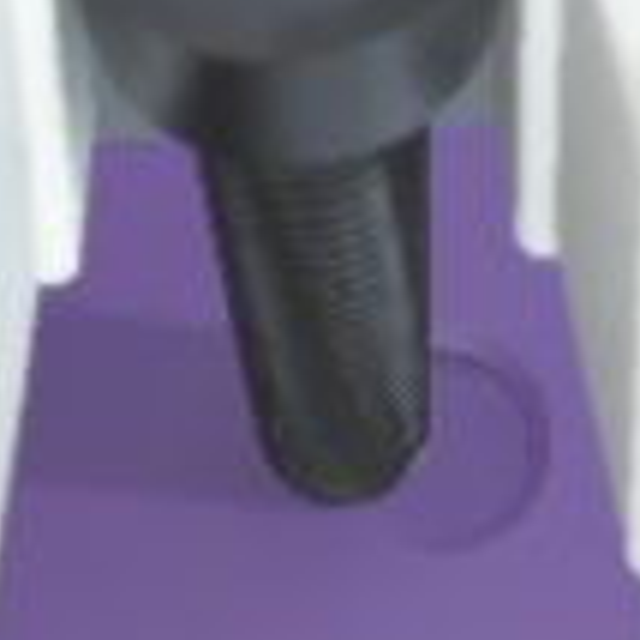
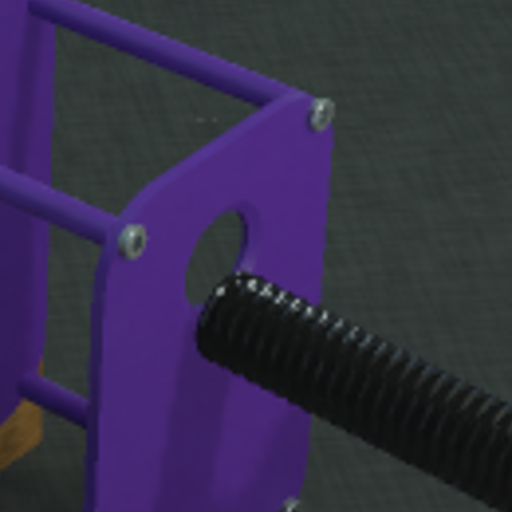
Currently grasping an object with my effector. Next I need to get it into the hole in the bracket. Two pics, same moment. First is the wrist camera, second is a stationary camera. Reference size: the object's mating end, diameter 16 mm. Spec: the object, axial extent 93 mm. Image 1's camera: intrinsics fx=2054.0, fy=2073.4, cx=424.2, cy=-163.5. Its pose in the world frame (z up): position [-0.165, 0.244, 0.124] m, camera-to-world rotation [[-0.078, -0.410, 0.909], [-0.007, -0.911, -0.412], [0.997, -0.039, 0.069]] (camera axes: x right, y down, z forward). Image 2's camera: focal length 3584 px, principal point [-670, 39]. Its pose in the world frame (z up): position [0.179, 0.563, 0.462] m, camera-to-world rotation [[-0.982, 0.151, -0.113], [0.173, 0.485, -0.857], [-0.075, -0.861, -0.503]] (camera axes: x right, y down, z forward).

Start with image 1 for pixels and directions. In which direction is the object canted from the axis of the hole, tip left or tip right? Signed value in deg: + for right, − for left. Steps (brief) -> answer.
Tip at [344, 422]
50 mm back along its center line: [317, 185]
If it were straight, that would be at [346, 192]
The difference has a component of 30.1 px left
At about 14.33 px/mm, that's 30.1 / 14.33 = 2.1 mm
Its tail end leans asin(2.1 / 50) = 2° that way, so its tip points right
=> 2
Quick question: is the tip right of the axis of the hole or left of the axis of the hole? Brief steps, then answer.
Tip at [344, 422], hole at [437, 436]
Gap along the axis ≈ 1.6 mm
Pushed straight in, it lands at [344, 427]
Its miss has a component of 93.5 px left
Scale that way ≈ 11.03 px/mm
Offset = 93.5 / 11.03 = 8.5 mm
=> Left
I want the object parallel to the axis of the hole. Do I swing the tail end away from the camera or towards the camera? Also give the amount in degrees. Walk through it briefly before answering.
Tip at [344, 422]
50 mm back along its center line: [317, 185]
If it were straight, that would be at [346, 192]
The difference has a component of 5.7 px away from the camera
At about 13.43 px/mm, that's 5.7 / 13.43 = 0.4 mm
Its tail end leans asin(0.4 / 50) = 0° that way
=> 0°
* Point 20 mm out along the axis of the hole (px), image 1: [447, 360]
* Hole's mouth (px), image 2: [222, 262]
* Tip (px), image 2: [223, 313]
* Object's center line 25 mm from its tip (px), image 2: [357, 381]
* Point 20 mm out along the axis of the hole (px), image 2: [330, 310]
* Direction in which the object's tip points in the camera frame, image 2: [-0.66, -0.37, 0.65]
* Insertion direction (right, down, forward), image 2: [-0.67, -0.33, 0.66]
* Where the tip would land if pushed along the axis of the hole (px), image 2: [215, 309]
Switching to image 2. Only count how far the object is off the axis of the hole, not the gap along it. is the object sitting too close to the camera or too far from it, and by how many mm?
too far from the camera, 4.3 mm
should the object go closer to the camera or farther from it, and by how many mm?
closer to the camera, 4.3 mm
